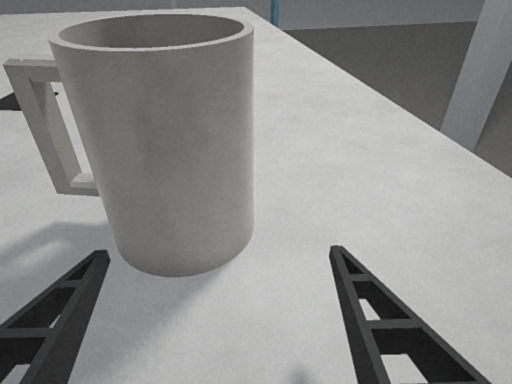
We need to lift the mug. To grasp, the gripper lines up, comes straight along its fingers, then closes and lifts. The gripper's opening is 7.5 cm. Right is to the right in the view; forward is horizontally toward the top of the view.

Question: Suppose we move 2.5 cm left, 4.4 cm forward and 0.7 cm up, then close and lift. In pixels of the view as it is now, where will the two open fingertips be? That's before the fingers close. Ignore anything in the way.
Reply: [84, 169] and [257, 167]

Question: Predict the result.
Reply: It's held firmly, and lifts cleanly.

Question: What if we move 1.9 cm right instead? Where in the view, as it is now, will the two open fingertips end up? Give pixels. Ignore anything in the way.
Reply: [166, 255] and [385, 250]

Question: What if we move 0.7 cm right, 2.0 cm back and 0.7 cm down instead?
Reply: [114, 319] and [360, 313]

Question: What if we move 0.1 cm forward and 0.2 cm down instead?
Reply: [111, 256] and [328, 252]

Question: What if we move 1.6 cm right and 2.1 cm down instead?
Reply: [165, 294] and [364, 290]

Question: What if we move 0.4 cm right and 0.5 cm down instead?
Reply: [125, 265] and [340, 260]

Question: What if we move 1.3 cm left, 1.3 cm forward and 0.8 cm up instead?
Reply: [81, 212] and [291, 208]
